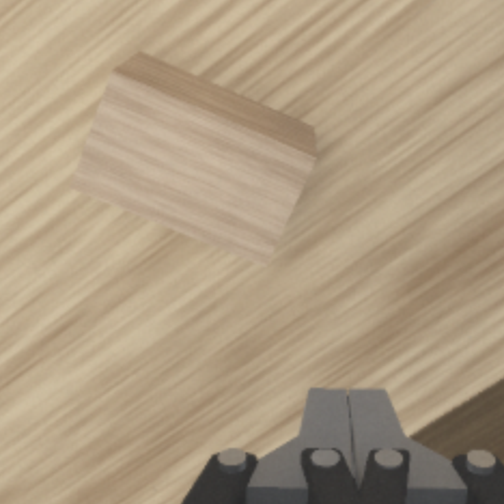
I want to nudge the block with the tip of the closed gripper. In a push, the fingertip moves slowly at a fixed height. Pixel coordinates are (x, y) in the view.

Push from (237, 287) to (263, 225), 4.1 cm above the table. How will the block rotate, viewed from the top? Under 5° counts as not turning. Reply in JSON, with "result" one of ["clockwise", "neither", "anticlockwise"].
{"result": "anticlockwise"}
